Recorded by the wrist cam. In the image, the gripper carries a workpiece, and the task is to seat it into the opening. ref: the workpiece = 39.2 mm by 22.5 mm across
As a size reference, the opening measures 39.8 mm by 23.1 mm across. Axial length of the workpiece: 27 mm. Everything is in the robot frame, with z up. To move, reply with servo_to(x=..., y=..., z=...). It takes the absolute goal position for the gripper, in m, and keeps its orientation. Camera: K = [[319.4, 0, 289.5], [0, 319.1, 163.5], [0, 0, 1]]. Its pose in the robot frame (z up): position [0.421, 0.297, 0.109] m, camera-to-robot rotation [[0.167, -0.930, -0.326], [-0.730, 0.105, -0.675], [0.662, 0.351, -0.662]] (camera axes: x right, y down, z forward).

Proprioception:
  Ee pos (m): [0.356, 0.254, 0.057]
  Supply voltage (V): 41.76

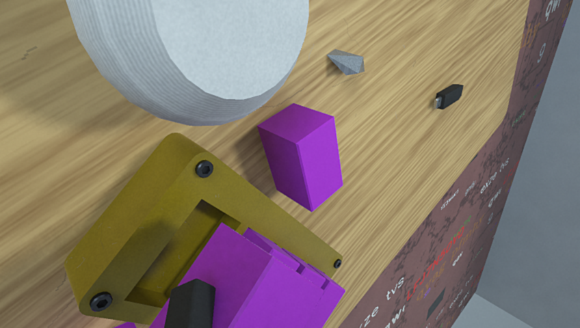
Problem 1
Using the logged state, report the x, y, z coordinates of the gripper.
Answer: [0.356, 0.254, 0.057]
